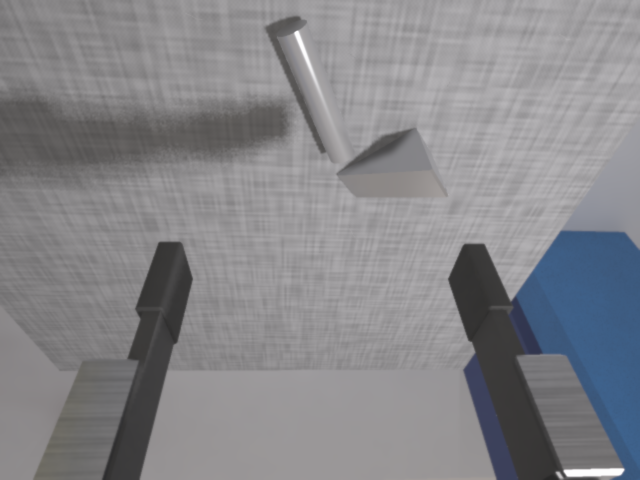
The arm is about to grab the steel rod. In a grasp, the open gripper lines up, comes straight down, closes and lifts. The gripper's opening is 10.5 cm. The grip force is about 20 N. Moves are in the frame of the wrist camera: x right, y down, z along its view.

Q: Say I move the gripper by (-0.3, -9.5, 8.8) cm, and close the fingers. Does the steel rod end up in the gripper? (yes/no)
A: yes
